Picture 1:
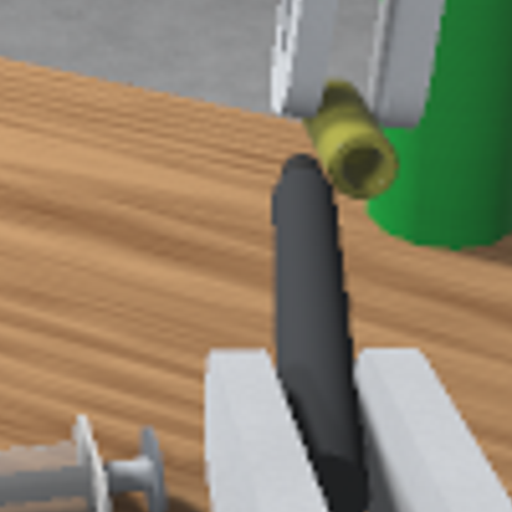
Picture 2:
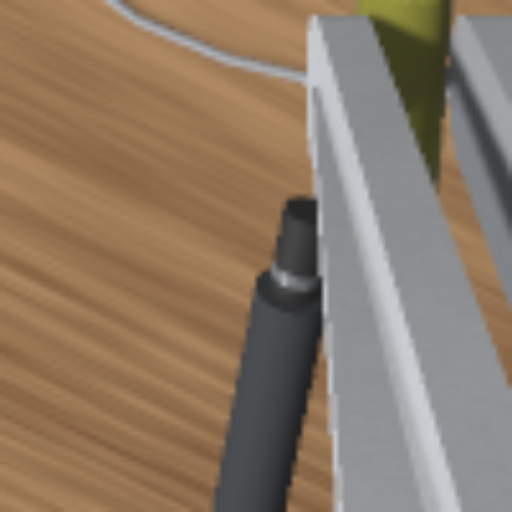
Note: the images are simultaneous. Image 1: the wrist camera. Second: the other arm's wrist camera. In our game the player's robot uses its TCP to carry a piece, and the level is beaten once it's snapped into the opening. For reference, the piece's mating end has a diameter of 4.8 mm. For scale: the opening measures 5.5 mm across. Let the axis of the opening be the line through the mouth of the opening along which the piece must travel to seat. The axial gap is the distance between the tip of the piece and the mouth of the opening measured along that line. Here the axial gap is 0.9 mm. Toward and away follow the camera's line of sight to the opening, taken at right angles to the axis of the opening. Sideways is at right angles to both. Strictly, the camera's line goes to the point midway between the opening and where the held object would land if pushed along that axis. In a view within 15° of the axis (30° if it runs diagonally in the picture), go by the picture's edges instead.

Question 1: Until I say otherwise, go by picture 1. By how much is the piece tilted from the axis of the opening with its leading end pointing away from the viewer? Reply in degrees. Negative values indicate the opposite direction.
3
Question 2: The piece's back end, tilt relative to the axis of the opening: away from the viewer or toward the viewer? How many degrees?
3 degrees toward
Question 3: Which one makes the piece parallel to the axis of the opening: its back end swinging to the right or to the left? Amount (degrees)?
6 degrees right
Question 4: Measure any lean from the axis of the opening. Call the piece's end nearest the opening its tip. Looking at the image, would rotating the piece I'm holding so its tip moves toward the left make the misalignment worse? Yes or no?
No
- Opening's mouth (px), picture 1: (363, 167)
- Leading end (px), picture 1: (302, 172)
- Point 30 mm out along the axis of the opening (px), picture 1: (414, 261)
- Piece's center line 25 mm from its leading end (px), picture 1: (307, 247)
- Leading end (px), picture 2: (309, 210)
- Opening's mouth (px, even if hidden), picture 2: (390, 209)
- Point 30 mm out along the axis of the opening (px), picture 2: (371, 467)
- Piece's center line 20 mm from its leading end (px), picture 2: (274, 381)
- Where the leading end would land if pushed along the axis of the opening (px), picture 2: (309, 202)
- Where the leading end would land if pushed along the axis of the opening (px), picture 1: (300, 169)
